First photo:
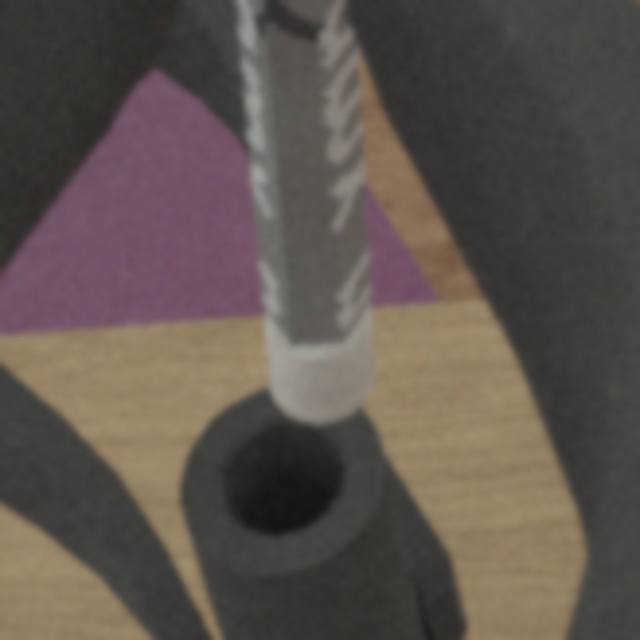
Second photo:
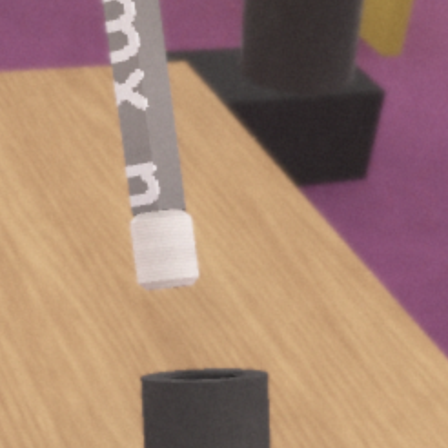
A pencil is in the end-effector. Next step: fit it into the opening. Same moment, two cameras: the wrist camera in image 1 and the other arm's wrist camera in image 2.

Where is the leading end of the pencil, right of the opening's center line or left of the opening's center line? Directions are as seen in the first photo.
Right

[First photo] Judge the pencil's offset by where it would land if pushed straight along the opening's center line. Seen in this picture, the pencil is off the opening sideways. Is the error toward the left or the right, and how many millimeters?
Toward the right, 5 mm

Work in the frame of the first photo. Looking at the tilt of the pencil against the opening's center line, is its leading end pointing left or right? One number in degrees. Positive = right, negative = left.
-5

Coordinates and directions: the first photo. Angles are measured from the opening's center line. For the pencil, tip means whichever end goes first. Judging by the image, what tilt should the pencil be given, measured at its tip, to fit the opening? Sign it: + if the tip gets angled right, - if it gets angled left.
5°

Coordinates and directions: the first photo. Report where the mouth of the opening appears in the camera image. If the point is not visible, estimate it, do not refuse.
(282, 475)

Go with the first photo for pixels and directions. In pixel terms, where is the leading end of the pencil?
(323, 384)

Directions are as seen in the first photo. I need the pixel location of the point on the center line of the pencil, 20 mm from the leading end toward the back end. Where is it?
(311, 216)

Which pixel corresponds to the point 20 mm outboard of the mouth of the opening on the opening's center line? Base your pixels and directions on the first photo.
(243, 324)

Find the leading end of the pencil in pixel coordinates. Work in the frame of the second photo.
(169, 287)

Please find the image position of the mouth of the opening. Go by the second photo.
(204, 374)

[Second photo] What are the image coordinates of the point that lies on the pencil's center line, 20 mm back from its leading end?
(148, 133)

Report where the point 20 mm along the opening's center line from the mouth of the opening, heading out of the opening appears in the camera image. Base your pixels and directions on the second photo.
(198, 221)

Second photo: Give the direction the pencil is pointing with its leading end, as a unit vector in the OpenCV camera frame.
[0.12, 0.98, 0.13]

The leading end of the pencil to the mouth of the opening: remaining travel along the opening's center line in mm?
11 mm

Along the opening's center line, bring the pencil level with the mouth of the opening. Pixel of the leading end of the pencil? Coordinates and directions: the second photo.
(173, 374)

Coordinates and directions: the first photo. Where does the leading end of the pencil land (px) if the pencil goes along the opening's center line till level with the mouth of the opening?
(342, 469)

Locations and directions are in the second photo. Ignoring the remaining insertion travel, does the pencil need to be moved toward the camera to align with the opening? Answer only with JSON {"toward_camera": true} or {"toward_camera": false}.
{"toward_camera": true}

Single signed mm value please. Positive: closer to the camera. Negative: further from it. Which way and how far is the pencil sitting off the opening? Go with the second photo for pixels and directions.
-3
